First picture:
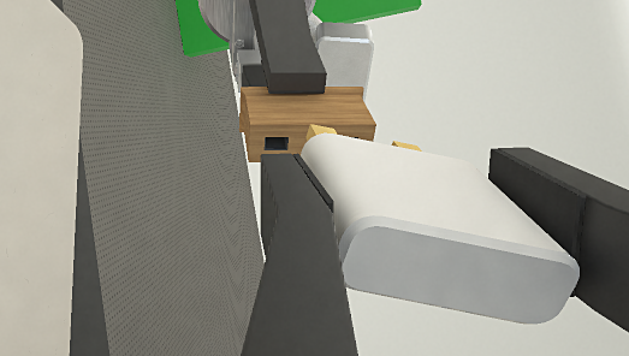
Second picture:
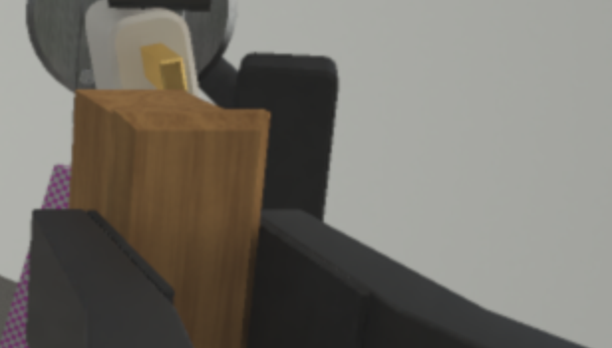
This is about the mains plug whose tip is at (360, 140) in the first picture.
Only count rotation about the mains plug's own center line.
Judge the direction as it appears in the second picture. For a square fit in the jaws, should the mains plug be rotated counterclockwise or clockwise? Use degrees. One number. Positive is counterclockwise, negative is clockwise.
-13

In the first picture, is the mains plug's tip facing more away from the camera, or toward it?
Away

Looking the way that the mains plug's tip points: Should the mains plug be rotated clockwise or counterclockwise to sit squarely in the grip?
Counterclockwise

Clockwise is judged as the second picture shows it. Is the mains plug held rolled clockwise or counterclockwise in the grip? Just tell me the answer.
Counterclockwise

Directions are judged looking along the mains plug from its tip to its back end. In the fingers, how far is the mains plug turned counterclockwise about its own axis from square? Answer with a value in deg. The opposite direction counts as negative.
13
